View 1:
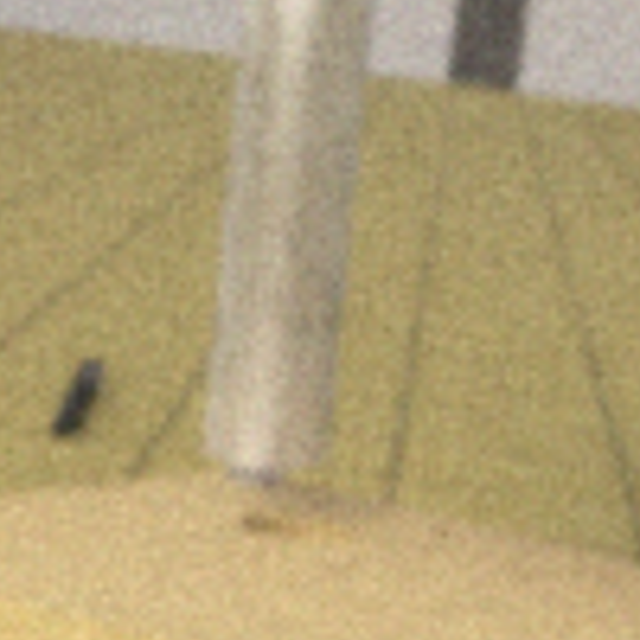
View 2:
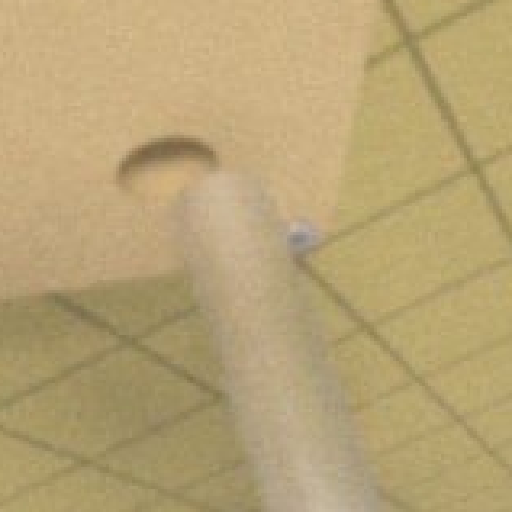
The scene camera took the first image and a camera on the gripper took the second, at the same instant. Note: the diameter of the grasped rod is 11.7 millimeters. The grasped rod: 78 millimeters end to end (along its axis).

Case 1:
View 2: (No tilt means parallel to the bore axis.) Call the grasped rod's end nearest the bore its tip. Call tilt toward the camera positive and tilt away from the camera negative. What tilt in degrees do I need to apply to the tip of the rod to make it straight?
+3°

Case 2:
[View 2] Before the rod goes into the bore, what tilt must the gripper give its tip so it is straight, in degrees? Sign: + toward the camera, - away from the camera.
+3°

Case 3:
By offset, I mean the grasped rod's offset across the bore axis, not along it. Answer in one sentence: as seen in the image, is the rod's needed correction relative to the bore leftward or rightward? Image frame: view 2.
Its needed correction is leftward.
